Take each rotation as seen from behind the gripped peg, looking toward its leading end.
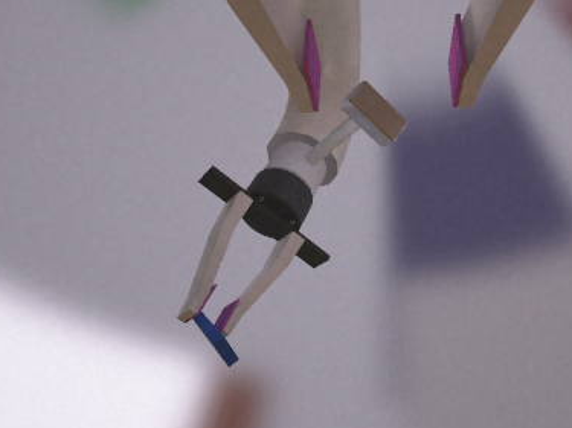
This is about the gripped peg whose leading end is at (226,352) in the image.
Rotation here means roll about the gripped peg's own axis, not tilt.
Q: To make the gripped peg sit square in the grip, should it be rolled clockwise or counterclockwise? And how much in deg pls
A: 21 degrees clockwise
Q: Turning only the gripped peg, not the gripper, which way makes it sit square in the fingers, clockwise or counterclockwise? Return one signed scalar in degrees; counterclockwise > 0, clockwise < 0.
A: -21
